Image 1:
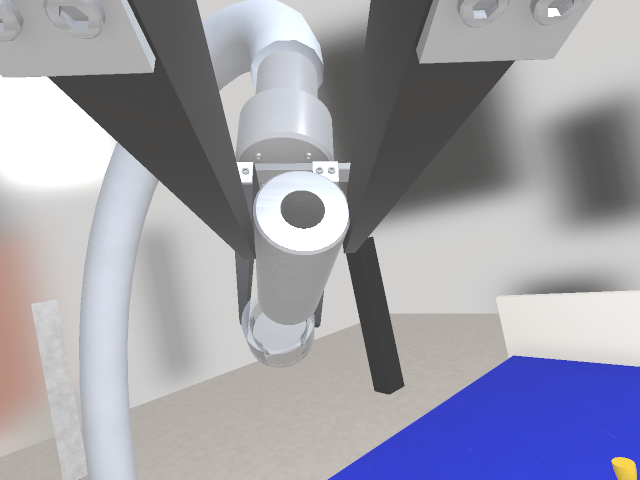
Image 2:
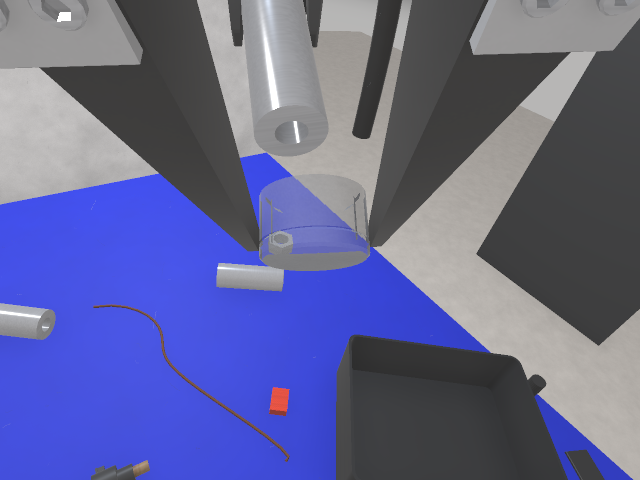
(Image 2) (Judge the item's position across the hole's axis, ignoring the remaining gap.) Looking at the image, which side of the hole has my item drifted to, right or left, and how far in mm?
Left, 7 mm

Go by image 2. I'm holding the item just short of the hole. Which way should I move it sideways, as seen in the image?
Right.

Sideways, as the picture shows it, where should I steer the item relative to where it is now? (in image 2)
Further right

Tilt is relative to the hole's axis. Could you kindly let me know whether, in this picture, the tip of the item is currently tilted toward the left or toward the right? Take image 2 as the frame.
The tip is tilted toward the right.

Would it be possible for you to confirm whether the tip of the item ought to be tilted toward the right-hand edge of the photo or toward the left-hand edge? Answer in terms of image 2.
It ought to be tilted toward the left-hand edge.

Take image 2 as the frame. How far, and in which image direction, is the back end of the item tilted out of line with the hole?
6° to the left

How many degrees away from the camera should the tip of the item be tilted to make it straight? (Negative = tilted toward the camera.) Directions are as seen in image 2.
8°
